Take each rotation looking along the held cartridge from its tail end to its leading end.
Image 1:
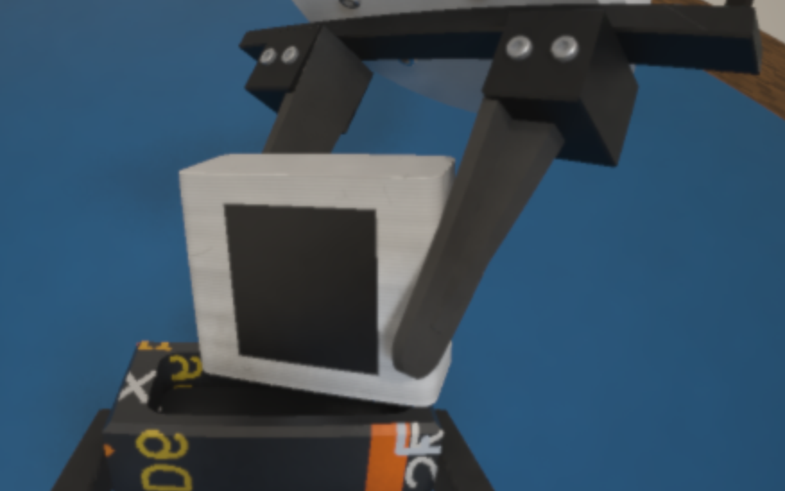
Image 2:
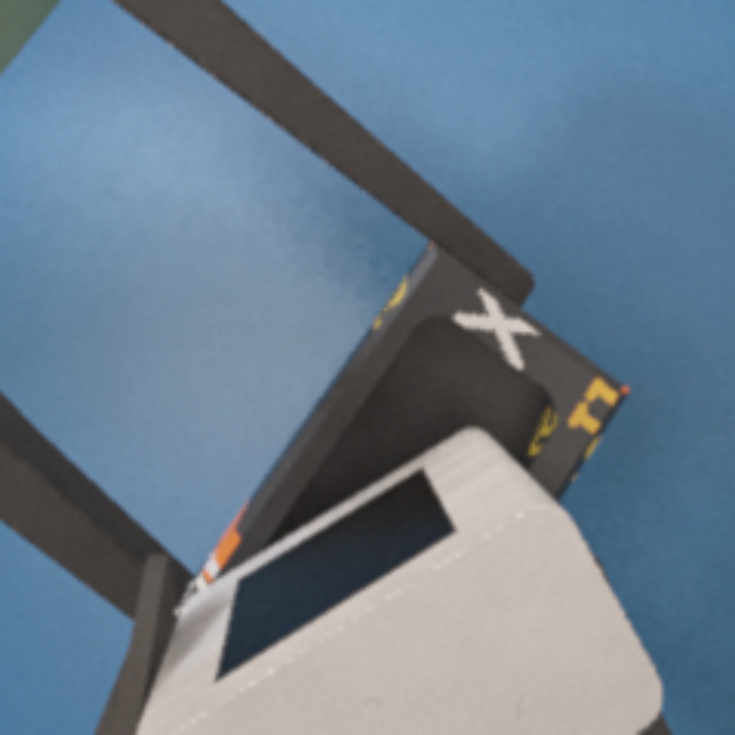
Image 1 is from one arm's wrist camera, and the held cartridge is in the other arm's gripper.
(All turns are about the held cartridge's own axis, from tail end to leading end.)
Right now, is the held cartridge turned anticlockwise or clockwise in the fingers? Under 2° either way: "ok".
anticlockwise
